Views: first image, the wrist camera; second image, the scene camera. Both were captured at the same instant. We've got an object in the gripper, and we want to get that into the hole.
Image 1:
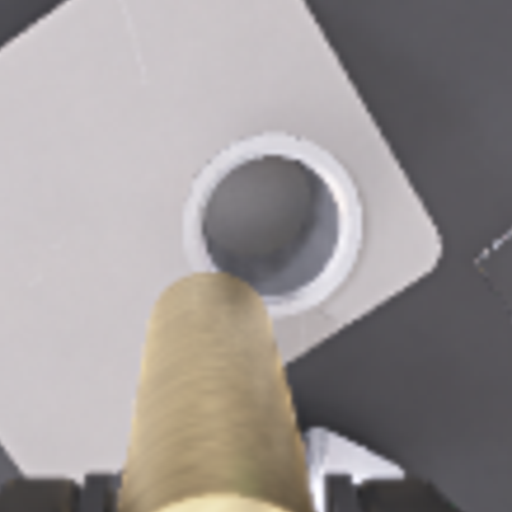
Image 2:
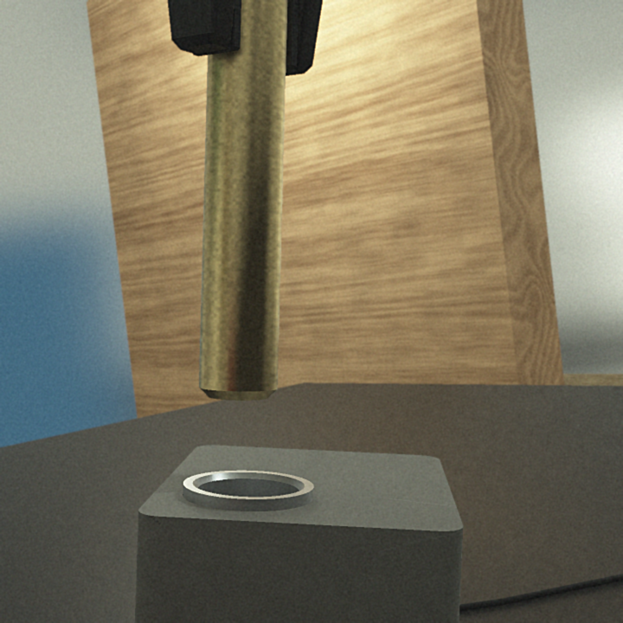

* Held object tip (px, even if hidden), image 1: [209, 329]
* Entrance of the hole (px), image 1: [272, 228]
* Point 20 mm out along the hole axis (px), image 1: [285, 247]
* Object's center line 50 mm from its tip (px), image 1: [214, 452]
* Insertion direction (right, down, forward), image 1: [-0.02, -0.34, 0.94]
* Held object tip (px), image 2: [238, 397]
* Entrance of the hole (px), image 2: [248, 483]
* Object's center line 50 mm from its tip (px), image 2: [244, 156]
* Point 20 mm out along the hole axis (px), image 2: [252, 381]
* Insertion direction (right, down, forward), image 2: [-0.04, 1.00, 0.04]
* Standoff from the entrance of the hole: 14.8 mm
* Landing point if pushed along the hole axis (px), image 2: [235, 468]
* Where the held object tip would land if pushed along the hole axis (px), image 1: [206, 309]

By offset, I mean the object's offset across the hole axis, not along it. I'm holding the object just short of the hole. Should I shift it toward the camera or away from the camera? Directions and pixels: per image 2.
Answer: I should shift it toward the camera.

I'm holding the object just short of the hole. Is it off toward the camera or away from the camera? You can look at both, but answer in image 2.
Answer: It's off away from the camera.

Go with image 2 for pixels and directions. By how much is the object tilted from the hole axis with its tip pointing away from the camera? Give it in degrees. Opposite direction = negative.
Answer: -2

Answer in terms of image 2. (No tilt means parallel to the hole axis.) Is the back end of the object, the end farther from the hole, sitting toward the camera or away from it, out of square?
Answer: Away from it

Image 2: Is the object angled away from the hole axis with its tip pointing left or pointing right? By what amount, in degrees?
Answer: Right, 1 deg

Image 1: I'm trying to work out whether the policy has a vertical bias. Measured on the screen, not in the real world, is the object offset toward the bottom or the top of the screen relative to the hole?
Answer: Bottom

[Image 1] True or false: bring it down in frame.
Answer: False
